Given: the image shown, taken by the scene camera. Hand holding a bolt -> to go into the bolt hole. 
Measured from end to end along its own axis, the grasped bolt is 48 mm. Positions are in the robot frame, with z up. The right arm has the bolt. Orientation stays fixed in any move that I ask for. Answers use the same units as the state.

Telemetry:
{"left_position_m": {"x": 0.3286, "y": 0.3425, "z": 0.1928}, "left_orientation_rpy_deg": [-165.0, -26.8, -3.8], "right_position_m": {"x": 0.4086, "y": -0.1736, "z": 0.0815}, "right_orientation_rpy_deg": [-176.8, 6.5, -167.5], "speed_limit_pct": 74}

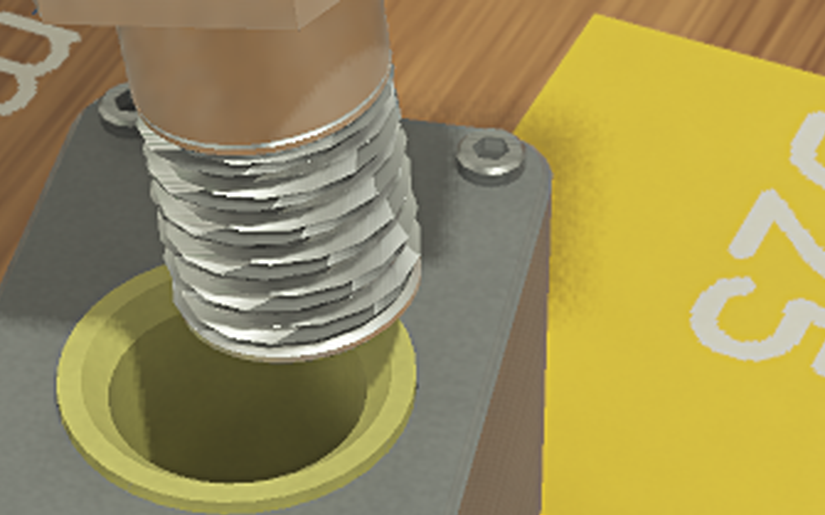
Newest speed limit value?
74%
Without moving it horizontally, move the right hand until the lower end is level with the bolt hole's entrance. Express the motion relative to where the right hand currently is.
{"x": 0.0000, "y": 0.0000, "z": -0.0079}
